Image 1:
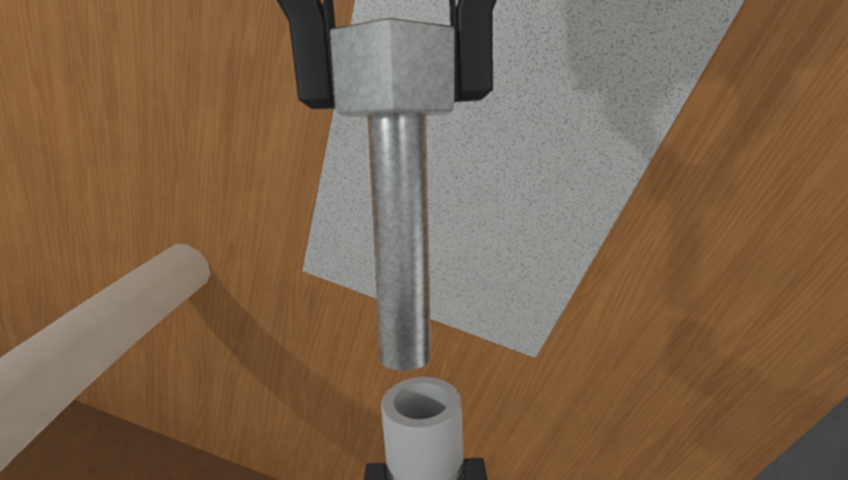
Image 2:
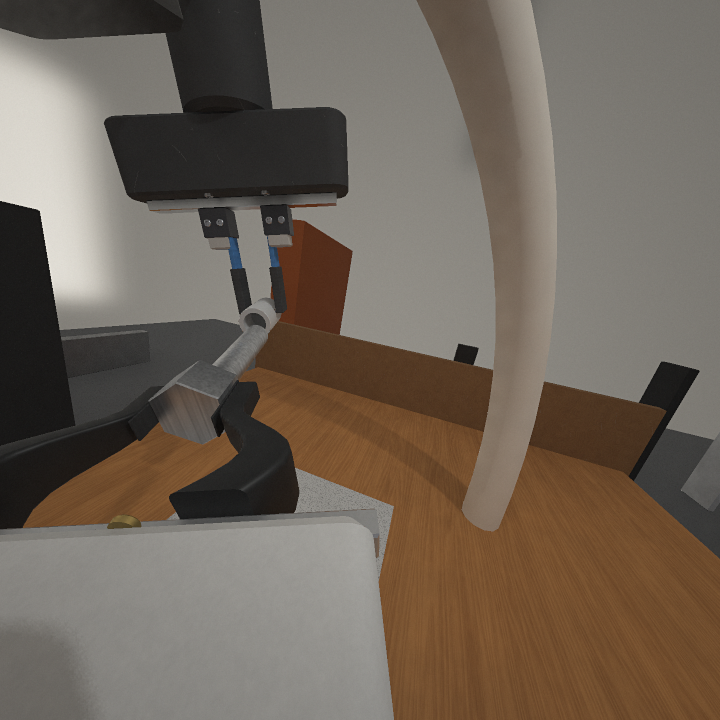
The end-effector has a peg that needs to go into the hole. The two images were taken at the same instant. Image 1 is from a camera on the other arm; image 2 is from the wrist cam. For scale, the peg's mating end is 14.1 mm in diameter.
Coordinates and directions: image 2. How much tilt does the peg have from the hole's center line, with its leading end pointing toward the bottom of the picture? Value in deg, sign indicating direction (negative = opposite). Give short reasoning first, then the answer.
Leading end at (257, 335)
50 mm back along its center line: (225, 374)
If it were straight, that would be at (226, 369)
The difference has a component of 4.7 px toward the bottom of the picture
At about 1.91 px/mm, that's 4.7 / 1.91 = 2.5 mm
Its rear end leans asin(2.5 / 50) = 3° that way, so its leading end points toward the top of the picture
Final answer: -3
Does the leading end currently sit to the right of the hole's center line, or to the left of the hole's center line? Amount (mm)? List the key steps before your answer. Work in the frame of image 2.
Leading end at (257, 335), hole at (254, 323)
Gap along the axis ≈ 10.6 mm
Pushed straight in, it lands at (261, 330)
Its miss has a component of 5.8 px to the right
Scale that way ≈ 1.47 px/mm
Offset = 5.8 / 1.47 = 3.9 mm
Final answer: 3.9 mm right
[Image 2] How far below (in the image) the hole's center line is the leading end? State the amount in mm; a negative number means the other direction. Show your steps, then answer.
Leading end at (257, 335), hole at (254, 323)
Gap along the axis ≈ 10.6 mm
Pushed straight in, it lands at (261, 330)
Its miss has a component of 6.7 px toward the bottom of the picture
Scale that way ≈ 1.43 px/mm
Offset = 6.7 / 1.43 = 4.7 mm
Final answer: 4.7
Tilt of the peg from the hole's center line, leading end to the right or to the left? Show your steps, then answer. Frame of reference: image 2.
Leading end at (257, 335)
50 mm back along its center line: (225, 374)
If it were straight, that would be at (226, 369)
The difference has a component of 2.9 px to the left
At about 2.11 px/mm, that's 2.9 / 2.11 = 1.4 mm
Its rear end leans asin(1.4 / 50) = 2° that way, so its leading end points to the right
Final answer: Right
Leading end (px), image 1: (405, 356)
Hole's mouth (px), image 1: (421, 400)
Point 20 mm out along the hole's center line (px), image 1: (417, 334)
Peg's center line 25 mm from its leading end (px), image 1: (402, 269)
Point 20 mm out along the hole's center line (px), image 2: (245, 333)
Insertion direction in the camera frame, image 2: [-0.03, -0.44, 0.90]
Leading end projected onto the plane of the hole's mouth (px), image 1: (407, 389)
